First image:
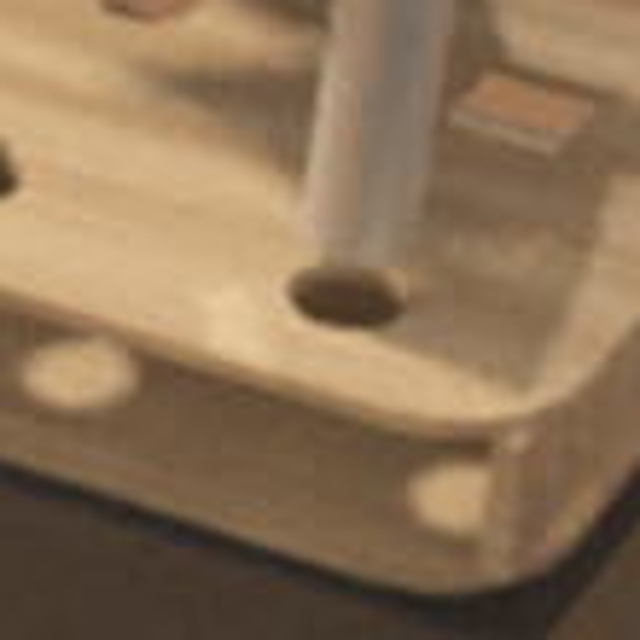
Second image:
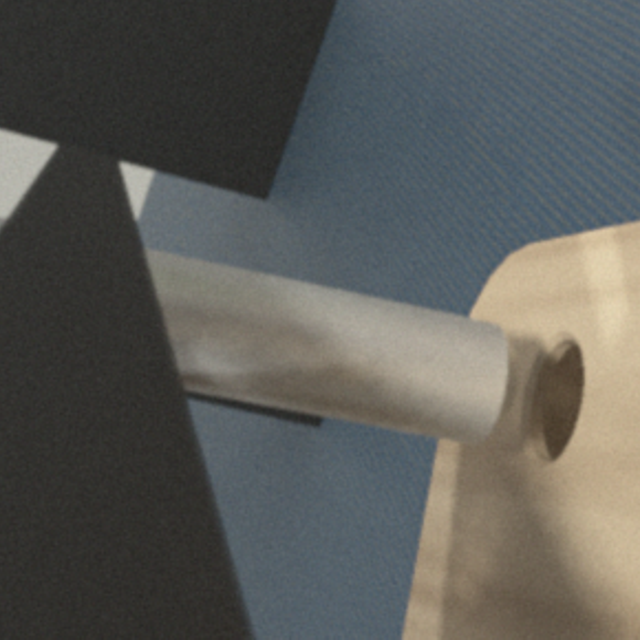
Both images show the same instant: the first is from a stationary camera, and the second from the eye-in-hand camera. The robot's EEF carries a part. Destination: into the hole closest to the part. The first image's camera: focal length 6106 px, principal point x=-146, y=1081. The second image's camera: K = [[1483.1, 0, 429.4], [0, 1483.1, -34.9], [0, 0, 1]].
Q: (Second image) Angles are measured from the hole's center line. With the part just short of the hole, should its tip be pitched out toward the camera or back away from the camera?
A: Back away from the camera
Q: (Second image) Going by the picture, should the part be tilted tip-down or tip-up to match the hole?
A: tip-down
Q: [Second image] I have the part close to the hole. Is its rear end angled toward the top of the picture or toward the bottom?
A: Bottom
